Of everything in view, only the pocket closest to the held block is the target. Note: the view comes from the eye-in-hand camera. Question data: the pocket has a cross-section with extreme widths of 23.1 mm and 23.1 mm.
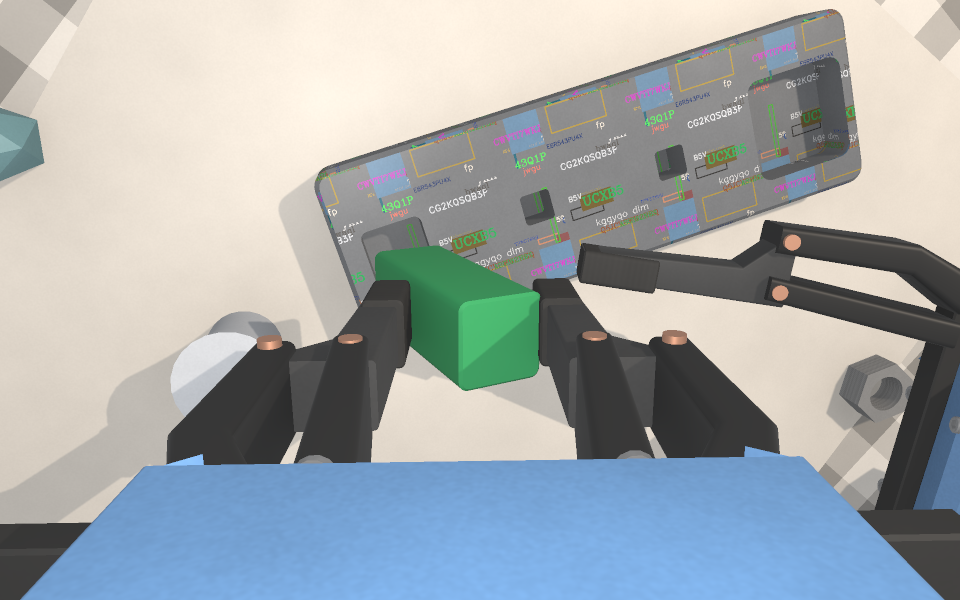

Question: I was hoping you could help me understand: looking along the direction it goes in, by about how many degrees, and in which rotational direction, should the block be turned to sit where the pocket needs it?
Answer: 16° counterclockwise
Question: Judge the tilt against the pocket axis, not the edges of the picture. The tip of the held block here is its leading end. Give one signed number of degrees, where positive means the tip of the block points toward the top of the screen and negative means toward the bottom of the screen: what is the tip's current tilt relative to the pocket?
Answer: 2
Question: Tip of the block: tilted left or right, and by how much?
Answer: Left by 17°
